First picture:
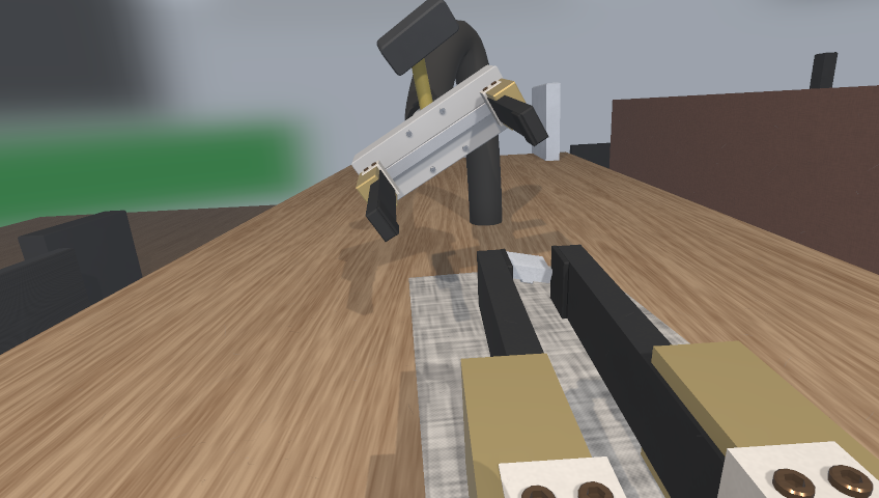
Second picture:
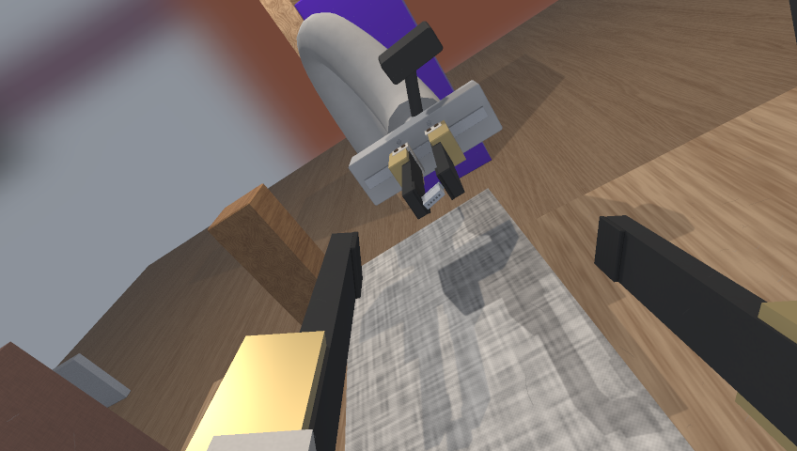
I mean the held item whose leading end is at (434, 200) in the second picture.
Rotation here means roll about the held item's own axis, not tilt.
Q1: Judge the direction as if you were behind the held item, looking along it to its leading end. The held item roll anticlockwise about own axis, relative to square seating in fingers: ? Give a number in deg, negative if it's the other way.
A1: -11.9
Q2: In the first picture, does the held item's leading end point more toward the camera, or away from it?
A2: away
